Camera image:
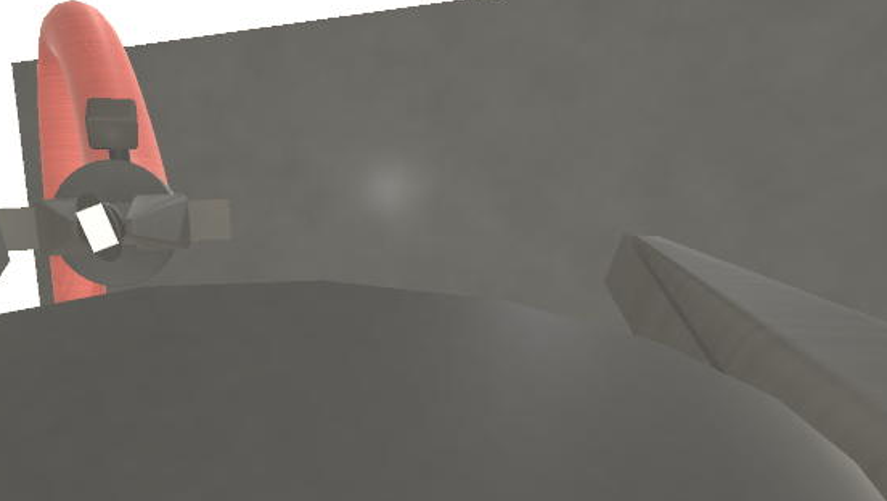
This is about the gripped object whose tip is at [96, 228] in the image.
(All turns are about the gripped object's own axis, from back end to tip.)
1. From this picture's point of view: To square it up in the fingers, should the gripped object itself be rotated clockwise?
yes
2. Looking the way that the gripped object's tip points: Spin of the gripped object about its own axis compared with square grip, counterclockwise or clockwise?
clockwise
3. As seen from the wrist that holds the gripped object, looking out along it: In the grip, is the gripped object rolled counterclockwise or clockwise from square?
clockwise
